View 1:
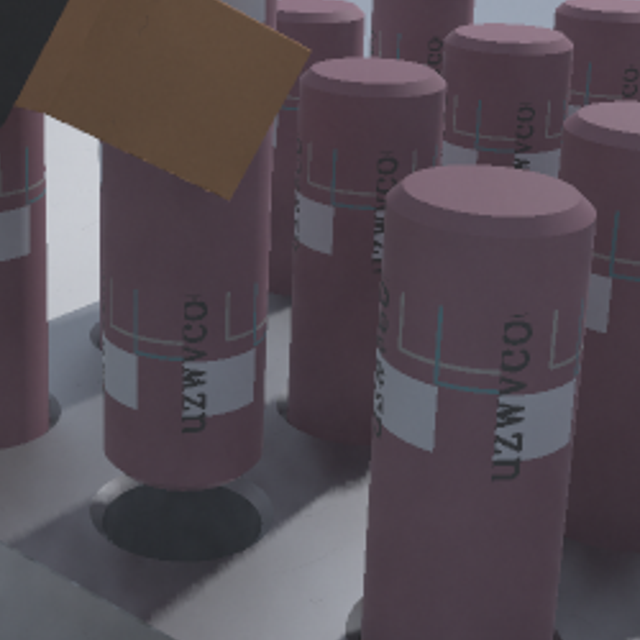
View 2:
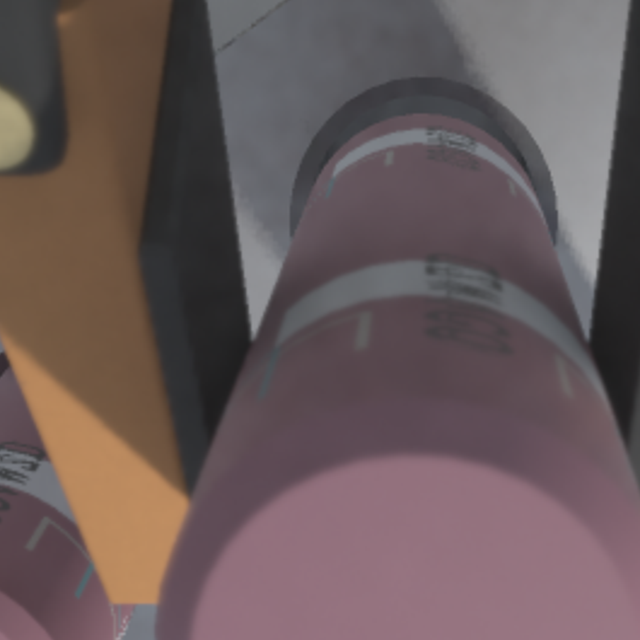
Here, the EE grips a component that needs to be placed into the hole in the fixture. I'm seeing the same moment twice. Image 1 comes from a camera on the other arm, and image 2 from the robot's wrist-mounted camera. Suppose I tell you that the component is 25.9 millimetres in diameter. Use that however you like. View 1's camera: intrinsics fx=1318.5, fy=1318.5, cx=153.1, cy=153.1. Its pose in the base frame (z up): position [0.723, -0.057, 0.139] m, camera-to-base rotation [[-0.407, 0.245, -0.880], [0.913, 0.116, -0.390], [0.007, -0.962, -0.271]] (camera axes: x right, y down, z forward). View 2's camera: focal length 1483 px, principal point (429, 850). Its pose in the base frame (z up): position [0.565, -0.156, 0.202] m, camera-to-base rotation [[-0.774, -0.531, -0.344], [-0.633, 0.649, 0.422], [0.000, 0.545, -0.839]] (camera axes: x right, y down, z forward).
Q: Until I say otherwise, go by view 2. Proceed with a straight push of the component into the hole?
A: Yes. It's lined up and straight, so slide it straight in.
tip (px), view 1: (182, 456)
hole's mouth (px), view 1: (182, 509)
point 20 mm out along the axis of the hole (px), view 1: (183, 398)
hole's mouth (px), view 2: (423, 227)
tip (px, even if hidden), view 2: (423, 244)
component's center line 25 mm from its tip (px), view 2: (422, 299)
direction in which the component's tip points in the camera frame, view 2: [0.00, -0.54, 0.84]
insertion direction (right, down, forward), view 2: [0.00, -0.54, 0.84]
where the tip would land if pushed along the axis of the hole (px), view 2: (423, 227)
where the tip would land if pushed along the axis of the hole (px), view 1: (182, 509)
